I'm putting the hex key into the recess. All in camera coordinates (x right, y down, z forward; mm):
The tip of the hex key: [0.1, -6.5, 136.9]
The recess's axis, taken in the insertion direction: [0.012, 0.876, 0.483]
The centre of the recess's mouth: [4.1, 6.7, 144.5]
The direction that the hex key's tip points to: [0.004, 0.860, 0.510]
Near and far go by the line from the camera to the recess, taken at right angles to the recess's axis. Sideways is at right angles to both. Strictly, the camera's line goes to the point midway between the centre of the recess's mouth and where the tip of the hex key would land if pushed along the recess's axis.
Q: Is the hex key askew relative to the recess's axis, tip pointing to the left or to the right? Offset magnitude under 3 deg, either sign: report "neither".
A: neither

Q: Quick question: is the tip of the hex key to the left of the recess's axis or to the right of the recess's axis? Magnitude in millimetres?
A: 3.7 mm left

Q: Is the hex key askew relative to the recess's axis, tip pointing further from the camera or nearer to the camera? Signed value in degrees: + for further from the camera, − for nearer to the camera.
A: 2

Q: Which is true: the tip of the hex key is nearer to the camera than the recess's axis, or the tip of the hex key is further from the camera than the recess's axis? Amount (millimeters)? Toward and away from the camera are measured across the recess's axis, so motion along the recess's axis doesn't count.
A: 0.3 mm nearer
